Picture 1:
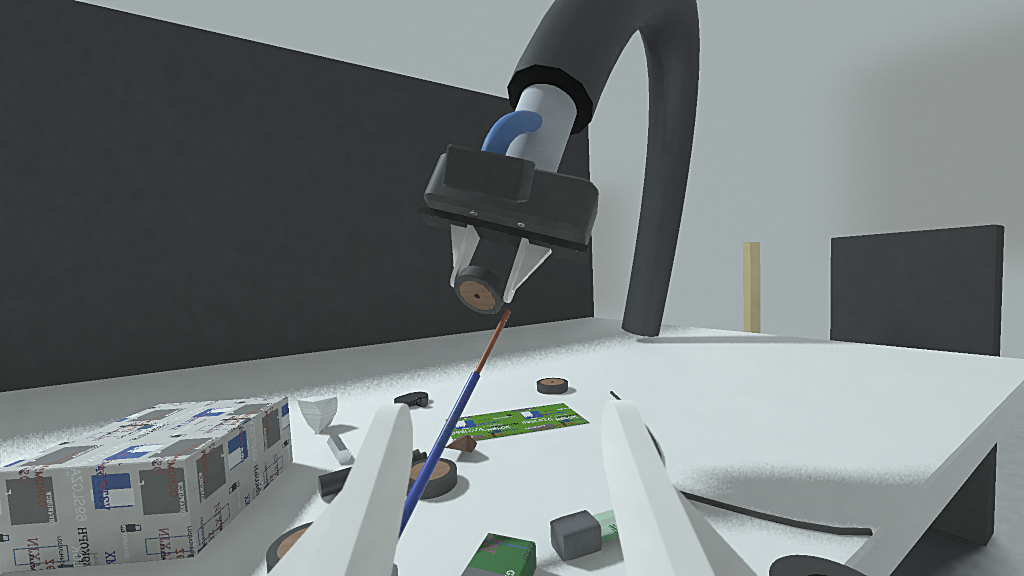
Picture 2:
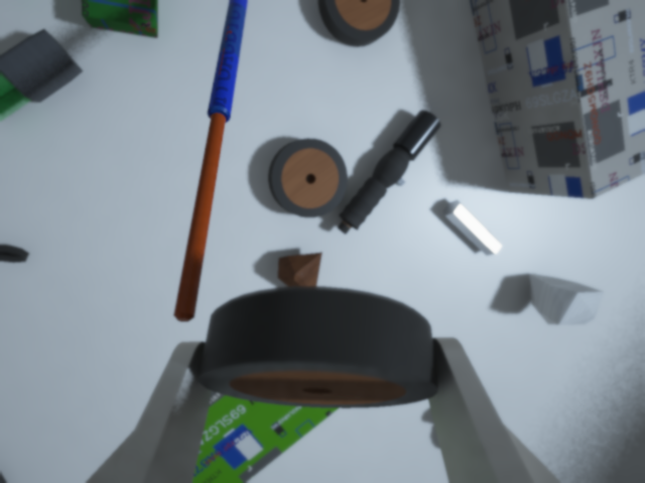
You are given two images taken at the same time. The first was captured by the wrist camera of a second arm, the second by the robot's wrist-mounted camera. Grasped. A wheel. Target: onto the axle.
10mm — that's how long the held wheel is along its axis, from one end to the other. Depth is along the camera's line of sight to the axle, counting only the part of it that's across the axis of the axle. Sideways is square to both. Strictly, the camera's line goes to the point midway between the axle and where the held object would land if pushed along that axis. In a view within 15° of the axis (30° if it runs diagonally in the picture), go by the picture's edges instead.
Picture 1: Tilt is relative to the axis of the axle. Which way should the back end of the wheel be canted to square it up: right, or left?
It should be canted left.

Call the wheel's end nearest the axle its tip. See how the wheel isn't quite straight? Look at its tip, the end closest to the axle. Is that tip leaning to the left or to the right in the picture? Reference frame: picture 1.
Left

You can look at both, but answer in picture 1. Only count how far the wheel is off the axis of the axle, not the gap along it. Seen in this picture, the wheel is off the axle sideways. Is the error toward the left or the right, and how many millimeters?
Toward the left, 23.1 mm

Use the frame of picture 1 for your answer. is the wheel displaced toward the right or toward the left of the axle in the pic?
toward the left
